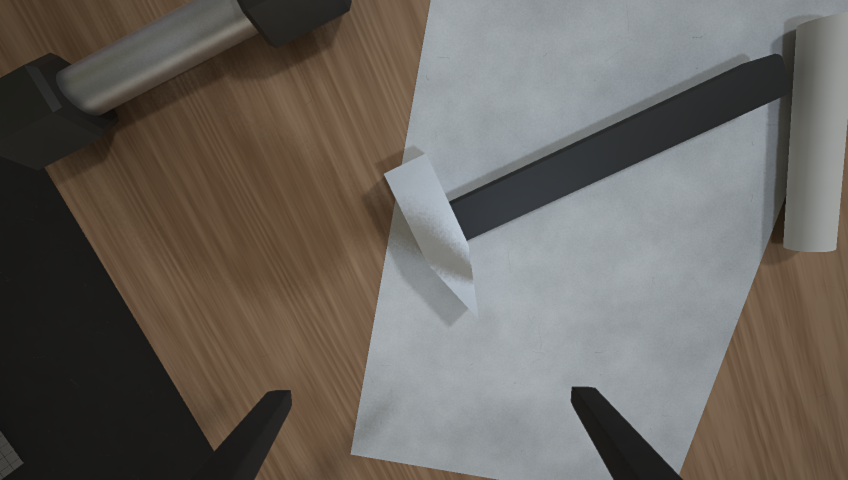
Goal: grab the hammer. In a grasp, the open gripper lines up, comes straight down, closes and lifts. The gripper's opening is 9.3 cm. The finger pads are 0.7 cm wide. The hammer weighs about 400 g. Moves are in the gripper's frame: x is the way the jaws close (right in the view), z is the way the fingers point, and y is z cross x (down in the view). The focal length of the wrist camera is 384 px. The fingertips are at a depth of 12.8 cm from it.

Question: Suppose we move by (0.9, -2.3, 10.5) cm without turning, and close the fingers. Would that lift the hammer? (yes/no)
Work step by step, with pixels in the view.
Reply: Open fingertips: (364, 254) and (522, 252)
Their height above the table: 1.0 cm
Way in: clear.
The fingers overlap it by 1.5 cm from their tips.
Width at the pads: 2.5 cm
Once gripped, the pads press on it about 10° from head-on.
Weight: about 400 g
Center of mass: (454, 217), 2.2 cm horizontally from the middle of where it's gripped
The pads can hold that.
Answer: yes
